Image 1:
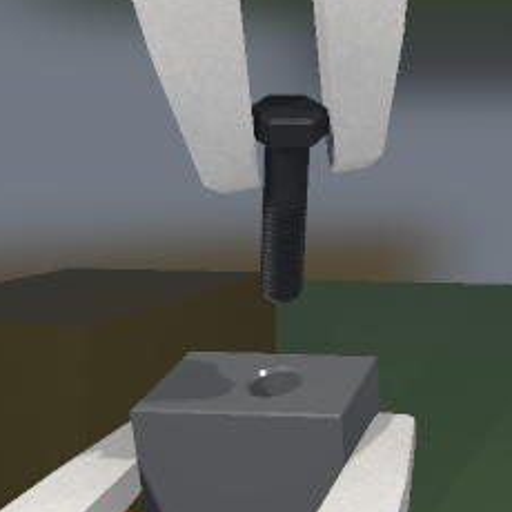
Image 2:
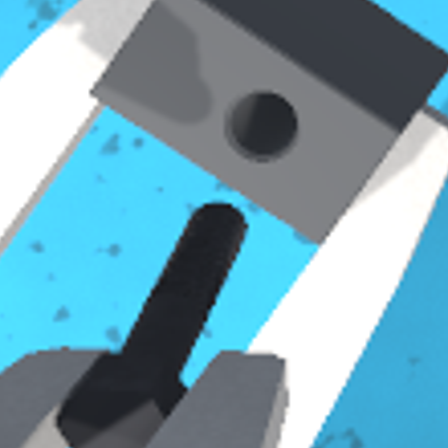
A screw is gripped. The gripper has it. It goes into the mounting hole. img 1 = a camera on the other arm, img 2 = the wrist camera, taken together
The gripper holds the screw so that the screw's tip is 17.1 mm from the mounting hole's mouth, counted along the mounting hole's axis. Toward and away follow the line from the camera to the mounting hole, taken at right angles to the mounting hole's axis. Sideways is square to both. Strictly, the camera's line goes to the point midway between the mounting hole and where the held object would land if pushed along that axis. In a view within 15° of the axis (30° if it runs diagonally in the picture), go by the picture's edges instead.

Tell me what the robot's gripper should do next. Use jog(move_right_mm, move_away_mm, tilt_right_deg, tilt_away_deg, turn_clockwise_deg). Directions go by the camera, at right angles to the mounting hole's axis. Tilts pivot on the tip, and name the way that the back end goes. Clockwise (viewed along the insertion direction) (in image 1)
jog(-2.0, 4.4, -6, 10, 0)
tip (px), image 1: [281, 292]
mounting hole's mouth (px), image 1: [275, 381]
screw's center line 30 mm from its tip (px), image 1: [288, 107]
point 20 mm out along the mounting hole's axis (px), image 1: [263, 264]
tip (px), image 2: [219, 225]
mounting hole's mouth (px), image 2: [262, 125]
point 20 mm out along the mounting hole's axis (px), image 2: [193, 192]
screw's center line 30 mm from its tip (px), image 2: [117, 429]
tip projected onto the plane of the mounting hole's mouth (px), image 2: [274, 164]
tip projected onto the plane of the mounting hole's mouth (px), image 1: [290, 393]
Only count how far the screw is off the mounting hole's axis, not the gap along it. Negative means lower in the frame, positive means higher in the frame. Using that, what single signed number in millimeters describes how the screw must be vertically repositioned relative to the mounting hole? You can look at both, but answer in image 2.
+5 mm
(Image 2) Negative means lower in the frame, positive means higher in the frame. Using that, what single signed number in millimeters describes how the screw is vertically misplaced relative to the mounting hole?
-5 mm
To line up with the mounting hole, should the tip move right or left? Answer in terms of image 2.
left
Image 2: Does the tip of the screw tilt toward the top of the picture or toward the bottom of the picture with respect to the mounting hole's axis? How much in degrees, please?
up, 11°
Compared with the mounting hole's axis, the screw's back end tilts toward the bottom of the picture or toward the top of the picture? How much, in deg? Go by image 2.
down, 11°
